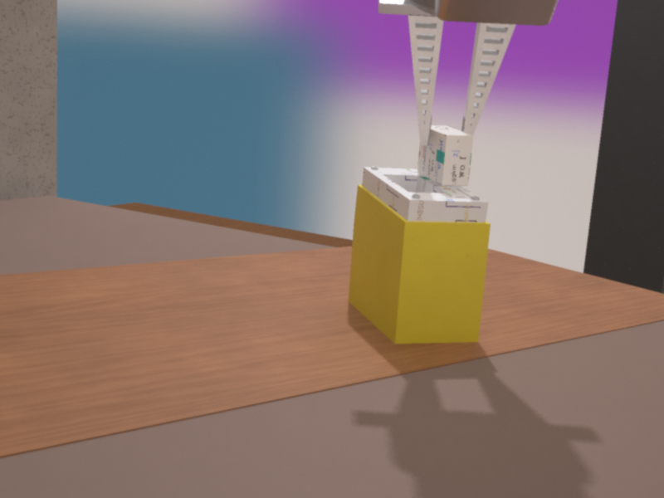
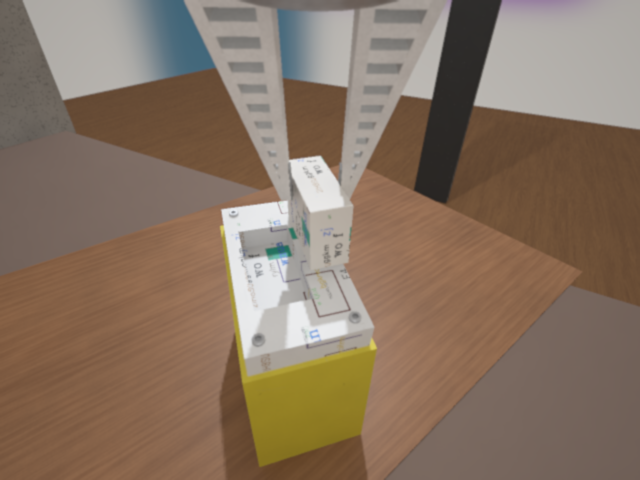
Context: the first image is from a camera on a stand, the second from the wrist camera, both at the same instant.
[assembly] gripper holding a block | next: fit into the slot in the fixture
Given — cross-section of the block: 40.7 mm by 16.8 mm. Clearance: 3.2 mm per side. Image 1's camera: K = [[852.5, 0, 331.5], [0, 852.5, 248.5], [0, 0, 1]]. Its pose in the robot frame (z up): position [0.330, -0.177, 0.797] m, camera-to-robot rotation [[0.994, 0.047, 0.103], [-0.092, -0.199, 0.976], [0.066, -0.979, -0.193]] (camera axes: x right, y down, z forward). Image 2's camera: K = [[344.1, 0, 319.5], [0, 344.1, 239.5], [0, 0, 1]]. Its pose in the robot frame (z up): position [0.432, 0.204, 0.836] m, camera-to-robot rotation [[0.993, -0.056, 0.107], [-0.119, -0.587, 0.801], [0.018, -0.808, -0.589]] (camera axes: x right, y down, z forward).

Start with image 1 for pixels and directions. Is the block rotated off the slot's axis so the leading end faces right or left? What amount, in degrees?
right, 2°

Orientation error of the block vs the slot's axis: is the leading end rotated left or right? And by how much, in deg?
right, 2°

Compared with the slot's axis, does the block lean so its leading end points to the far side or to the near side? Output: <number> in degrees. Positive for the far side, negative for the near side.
-1

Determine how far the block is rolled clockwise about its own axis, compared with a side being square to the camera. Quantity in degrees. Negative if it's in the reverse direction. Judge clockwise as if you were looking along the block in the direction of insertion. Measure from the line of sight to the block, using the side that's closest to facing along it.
-23

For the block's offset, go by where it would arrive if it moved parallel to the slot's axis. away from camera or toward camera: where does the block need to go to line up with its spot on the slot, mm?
toward camera, 17.8 mm

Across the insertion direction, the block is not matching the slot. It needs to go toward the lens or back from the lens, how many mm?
Toward the lens, 17.8 mm.

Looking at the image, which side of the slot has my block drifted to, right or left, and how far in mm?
Right, 16.6 mm

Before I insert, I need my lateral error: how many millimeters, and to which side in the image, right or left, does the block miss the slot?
16.6 mm, right

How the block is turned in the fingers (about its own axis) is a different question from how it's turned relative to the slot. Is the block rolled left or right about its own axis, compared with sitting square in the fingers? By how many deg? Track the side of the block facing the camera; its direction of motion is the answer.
right, 17°
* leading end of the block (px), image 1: (441, 178)
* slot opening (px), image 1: (413, 183)
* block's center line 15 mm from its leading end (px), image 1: (444, 154)
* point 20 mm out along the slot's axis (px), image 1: (417, 150)
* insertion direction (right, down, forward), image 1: [-0.09, 0.95, 0.28]
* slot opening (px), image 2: (272, 262)
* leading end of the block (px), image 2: (315, 236)
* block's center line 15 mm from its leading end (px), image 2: (315, 210)
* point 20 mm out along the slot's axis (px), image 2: (270, 225)
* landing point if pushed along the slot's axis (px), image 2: (315, 238)
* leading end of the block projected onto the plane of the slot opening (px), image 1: (441, 180)
